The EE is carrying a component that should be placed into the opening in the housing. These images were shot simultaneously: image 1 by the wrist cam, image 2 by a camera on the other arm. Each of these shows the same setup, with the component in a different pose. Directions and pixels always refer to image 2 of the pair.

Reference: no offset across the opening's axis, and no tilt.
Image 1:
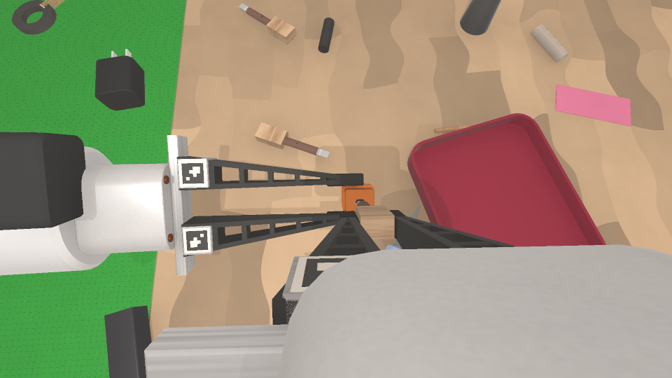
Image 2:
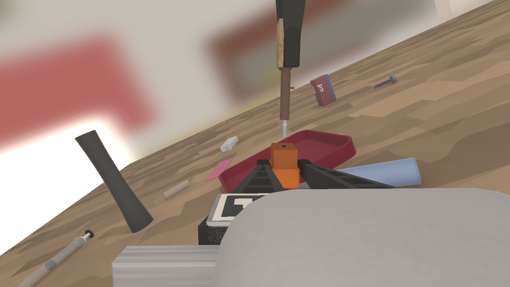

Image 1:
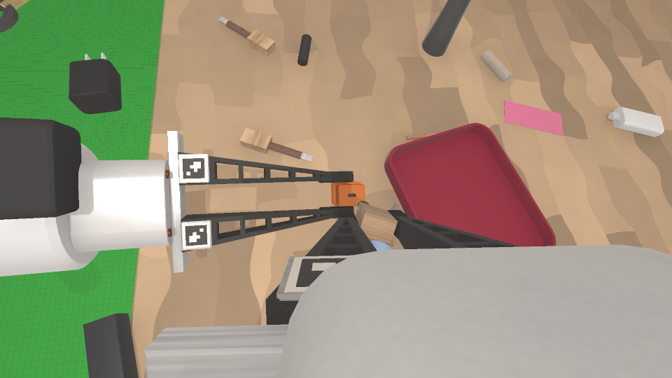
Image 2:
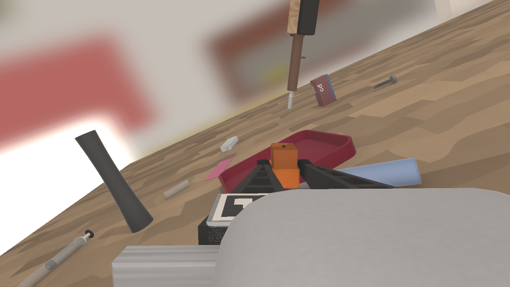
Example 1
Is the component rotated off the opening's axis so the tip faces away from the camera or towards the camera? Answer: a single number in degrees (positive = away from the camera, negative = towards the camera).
8
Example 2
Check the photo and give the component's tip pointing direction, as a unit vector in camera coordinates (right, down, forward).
[-0.07, 0.93, 0.37]
